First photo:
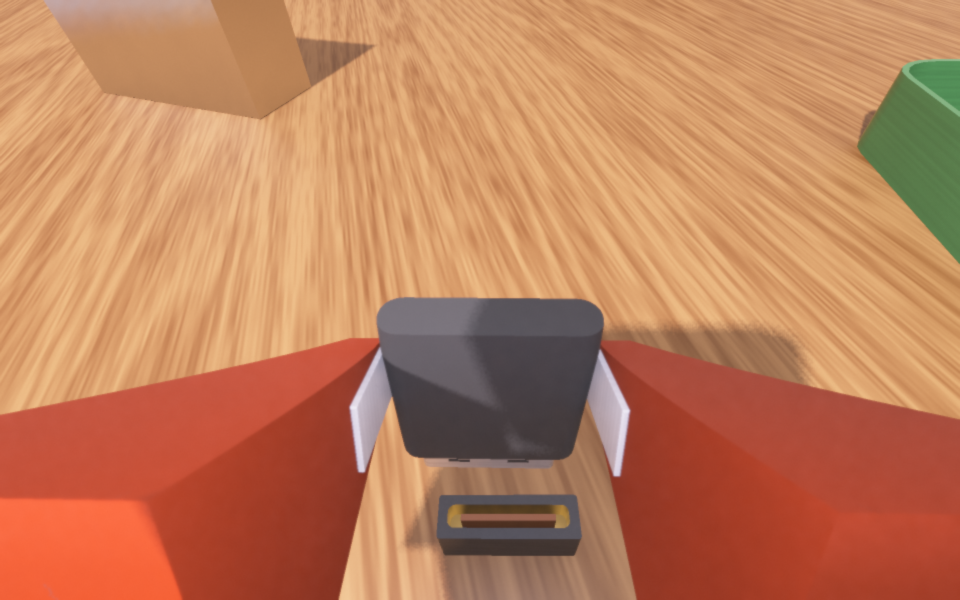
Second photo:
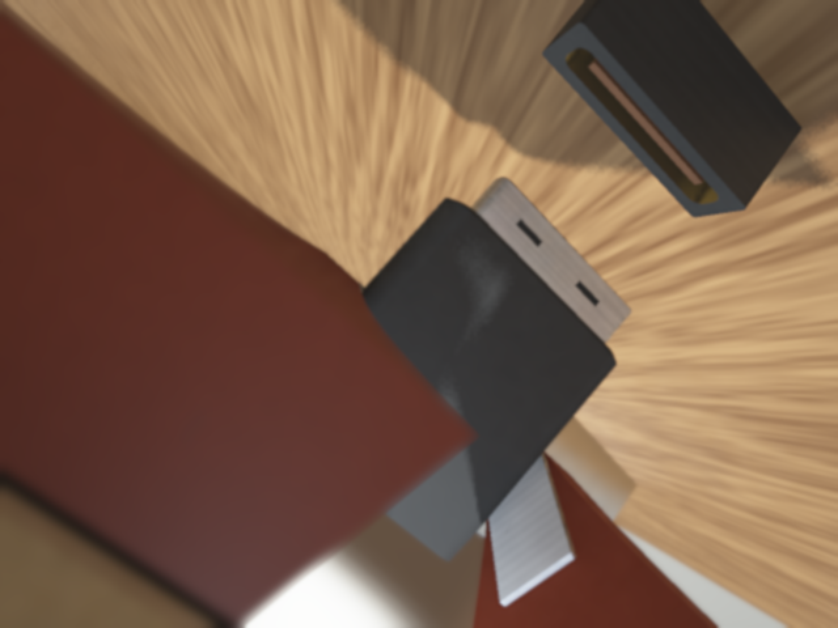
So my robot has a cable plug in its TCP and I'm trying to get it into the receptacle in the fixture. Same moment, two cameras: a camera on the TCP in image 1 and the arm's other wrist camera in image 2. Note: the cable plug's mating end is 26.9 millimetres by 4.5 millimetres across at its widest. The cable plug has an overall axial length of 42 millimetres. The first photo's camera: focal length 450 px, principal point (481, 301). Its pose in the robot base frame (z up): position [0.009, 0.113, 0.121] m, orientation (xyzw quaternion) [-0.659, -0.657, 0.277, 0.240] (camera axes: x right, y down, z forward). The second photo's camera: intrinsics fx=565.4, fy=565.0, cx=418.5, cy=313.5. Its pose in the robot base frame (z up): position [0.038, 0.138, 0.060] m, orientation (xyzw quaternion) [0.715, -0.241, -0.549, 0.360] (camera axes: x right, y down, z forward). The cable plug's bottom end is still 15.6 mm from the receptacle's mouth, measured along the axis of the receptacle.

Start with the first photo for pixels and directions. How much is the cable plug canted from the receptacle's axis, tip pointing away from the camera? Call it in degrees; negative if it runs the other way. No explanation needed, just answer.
-4
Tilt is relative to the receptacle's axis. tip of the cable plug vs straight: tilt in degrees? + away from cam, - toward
-4°
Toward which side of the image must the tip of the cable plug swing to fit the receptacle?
Right
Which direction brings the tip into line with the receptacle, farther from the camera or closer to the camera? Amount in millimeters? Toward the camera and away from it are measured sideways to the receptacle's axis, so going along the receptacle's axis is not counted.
Closer, 6.8 mm
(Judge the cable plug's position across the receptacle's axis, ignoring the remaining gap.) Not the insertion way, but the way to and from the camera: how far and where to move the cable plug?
6.8 mm closer to the camera
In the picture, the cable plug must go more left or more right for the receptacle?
More right
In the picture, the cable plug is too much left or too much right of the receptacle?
Too much left
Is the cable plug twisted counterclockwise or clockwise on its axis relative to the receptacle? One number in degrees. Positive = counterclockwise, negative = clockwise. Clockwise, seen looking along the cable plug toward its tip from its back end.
0
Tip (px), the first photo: (488, 458)
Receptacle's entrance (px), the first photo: (508, 516)
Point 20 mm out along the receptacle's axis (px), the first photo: (507, 481)
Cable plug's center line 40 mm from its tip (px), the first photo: (489, 326)
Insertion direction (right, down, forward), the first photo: [0.05, 0.68, 0.73]
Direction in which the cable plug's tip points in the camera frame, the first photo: [0.01, 0.73, 0.69]
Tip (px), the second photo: (565, 246)
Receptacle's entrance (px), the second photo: (643, 131)
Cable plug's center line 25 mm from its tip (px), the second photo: (446, 384)
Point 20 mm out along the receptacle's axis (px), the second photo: (552, 250)
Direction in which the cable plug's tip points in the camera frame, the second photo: [0.66, -0.75, 0.09]
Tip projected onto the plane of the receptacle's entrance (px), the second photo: (629, 162)
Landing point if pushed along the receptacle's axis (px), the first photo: (491, 486)
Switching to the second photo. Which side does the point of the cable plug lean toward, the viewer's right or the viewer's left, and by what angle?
The viewer's right, 4°
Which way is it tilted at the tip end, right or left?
right
